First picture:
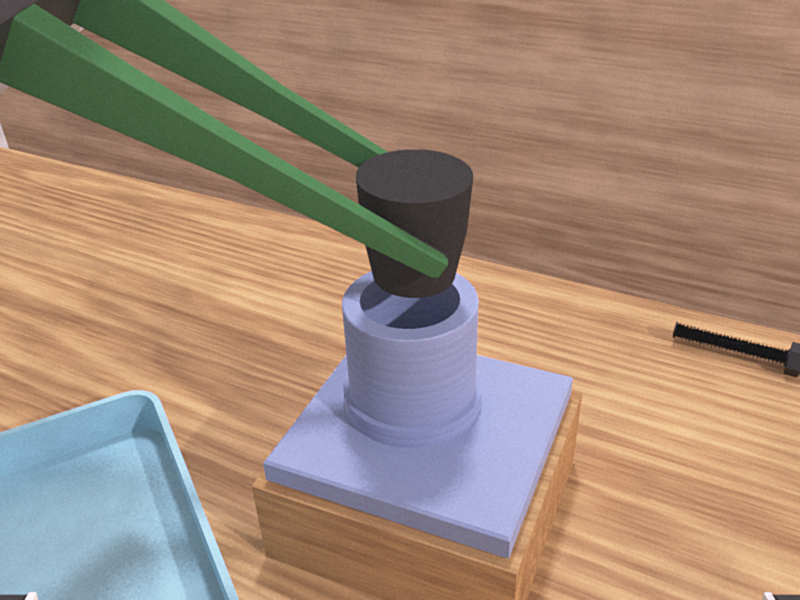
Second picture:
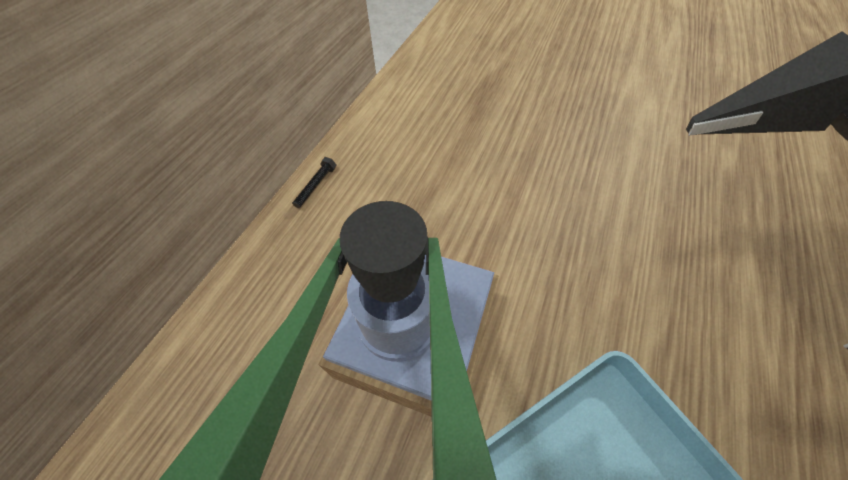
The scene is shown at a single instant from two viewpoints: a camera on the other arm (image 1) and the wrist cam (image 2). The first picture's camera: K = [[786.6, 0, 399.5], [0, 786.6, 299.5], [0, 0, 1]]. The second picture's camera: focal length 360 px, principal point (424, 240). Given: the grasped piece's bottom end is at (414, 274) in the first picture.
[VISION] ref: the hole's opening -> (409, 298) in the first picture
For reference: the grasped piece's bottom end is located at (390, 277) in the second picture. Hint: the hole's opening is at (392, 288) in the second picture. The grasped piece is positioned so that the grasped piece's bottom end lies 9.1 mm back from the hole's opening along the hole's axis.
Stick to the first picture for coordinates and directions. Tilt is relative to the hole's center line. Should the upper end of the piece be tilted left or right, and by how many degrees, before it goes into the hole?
Left, 2 degrees
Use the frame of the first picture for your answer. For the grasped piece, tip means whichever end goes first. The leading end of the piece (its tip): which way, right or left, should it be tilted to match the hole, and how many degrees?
Right, 2°
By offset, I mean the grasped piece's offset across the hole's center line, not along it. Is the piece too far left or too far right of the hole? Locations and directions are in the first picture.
right
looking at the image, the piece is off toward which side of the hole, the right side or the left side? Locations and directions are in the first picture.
the right side
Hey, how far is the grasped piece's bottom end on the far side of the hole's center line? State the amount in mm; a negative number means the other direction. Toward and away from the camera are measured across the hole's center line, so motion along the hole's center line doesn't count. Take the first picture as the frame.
-0.2
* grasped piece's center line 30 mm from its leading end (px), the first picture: (414, 184)
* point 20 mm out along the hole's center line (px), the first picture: (408, 242)
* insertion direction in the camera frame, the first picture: [0.03, 0.82, 0.57]
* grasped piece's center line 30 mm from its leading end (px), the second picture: (384, 238)
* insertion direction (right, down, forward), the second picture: [0.02, 0.54, 0.84]
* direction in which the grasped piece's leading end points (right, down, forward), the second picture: [0.00, 0.56, 0.83]
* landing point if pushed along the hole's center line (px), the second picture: (392, 285)
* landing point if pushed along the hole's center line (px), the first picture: (414, 299)
